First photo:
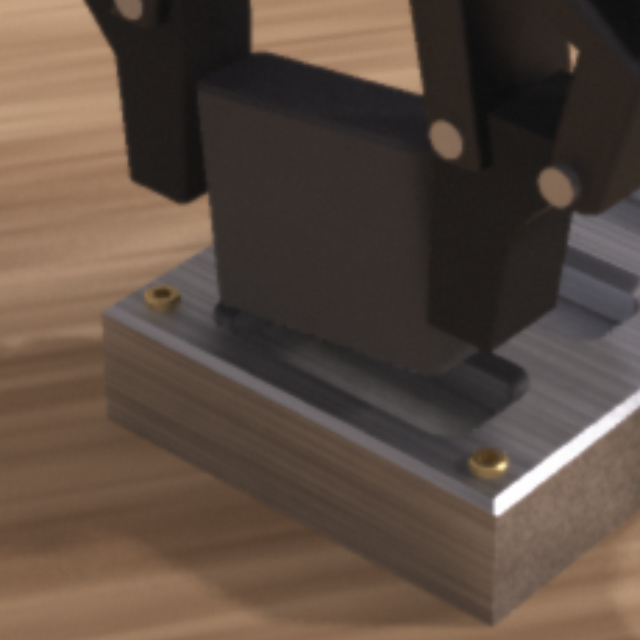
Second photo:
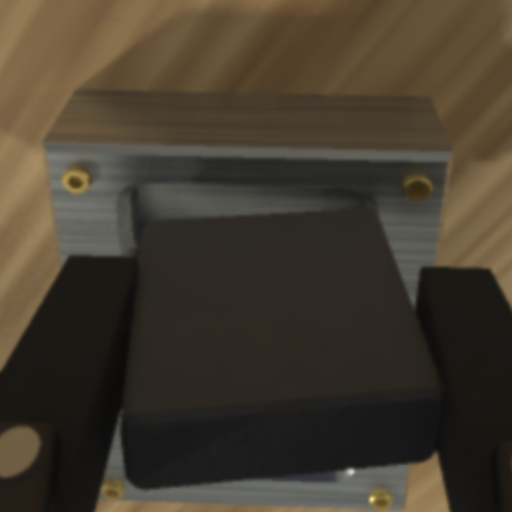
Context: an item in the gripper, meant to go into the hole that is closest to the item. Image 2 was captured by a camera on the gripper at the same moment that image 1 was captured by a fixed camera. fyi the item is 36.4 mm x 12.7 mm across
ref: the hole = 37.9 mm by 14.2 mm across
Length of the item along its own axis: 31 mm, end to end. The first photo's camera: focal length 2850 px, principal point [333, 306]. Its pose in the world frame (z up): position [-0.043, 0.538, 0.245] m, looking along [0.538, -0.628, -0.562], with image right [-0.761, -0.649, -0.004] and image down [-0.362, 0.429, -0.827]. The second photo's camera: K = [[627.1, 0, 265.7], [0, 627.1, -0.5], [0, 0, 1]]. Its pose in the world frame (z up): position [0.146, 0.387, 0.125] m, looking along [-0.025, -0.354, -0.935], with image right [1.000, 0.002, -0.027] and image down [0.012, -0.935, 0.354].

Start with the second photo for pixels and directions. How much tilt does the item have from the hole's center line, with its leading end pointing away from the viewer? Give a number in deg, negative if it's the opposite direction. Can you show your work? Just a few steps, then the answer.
If it were straight, the item would be seen about 42° from end-on
It's seen about 44° from end-on
Its back end leans 44 - 42 = 2° away from the viewer, so its leading end points toward the viewer
So: -2

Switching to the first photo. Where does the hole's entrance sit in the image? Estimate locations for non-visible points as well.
[368, 346]

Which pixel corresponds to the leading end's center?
[353, 322]

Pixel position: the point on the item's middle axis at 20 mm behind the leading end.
[341, 176]

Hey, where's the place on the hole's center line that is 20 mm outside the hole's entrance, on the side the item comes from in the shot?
[369, 209]

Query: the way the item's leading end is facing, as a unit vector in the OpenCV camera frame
[0.08, 0.88, 0.47]

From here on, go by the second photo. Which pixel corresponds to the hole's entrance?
[246, 230]

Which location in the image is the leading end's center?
[262, 242]

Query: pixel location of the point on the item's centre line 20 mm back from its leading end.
[276, 358]

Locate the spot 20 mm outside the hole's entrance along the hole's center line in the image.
[237, 337]

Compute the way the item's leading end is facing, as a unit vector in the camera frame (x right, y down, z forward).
[-0.10, -0.38, 0.92]

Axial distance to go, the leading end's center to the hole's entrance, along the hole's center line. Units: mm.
2.4 mm

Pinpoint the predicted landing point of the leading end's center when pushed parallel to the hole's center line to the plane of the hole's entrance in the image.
[262, 231]

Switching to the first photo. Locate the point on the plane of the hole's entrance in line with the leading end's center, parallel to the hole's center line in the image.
[353, 338]

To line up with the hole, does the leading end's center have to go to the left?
no

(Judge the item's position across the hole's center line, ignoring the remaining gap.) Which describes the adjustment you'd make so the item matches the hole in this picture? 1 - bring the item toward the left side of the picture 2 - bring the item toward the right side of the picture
2
